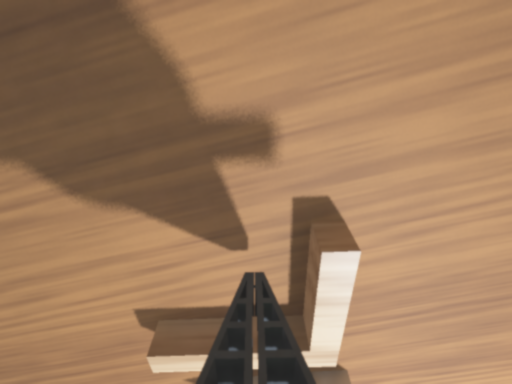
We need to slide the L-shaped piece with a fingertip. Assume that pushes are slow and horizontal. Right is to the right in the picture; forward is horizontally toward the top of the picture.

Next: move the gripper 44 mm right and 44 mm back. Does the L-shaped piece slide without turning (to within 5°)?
No

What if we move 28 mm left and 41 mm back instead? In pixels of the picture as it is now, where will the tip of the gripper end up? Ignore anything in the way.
[198, 336]

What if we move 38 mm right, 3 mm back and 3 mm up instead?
[343, 287]
